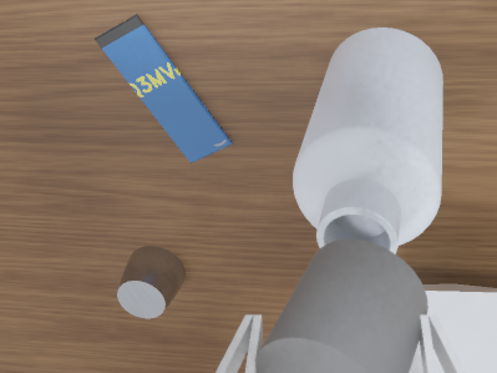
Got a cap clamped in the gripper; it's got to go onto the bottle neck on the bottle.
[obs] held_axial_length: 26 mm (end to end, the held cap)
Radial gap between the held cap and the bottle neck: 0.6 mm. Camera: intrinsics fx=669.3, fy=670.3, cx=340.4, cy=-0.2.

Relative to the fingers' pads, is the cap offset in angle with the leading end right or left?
Right

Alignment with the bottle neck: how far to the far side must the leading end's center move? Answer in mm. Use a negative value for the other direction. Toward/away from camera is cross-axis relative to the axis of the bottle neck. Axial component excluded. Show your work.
Leading end at (367, 290), bottle neck at (356, 241)
Gap along the axis ≈ 23.5 mm
Pushed straight on, it lands at (377, 214)
Its miss has a component of 30.7 px to the near side
Scale that way ≈ 3.18 px/mm
Offset = 30.7 / 3.18 = 9.7 mm
Final answer: 9.7

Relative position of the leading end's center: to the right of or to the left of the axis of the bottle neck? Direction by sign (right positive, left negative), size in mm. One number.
4.1

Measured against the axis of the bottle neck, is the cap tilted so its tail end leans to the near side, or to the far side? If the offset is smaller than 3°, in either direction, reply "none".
none

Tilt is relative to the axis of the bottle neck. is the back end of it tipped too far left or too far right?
left

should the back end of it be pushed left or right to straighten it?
right
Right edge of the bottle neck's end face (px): (395, 248)
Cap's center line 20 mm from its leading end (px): (332, 368)
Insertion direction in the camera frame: [0.15, -0.39, 0.91]
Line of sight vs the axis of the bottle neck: 43°
